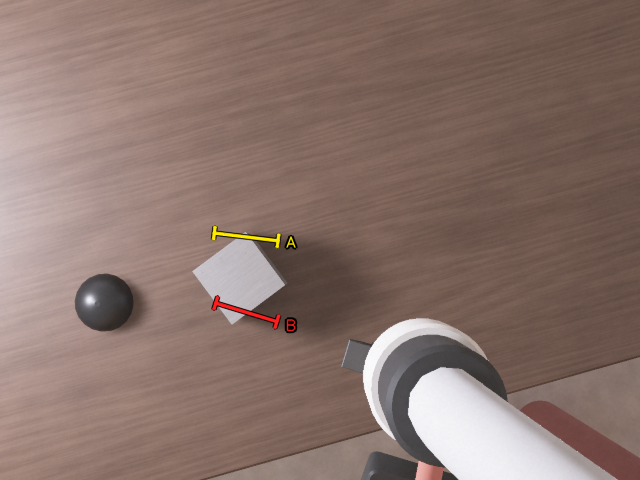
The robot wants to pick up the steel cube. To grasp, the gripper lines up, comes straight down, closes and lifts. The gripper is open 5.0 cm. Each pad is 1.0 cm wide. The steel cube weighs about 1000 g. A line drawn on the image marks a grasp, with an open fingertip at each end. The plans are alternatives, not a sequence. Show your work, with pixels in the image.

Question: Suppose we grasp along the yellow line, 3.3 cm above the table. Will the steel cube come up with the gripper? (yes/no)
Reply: Open fingertips: (214, 233) and (277, 240)
Way in: clear.
The fingers overlap it by 1.7 cm from their tips.
They meet a corner or a slope.
That's too steep for friction to hold.
Answer: no

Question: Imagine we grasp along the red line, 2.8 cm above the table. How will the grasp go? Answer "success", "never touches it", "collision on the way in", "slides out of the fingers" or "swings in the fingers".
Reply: Open fingertips: (215, 303) and (276, 321)
Way in: a finger hits the steel cube at (213, 299).
Answer: collision on the way in
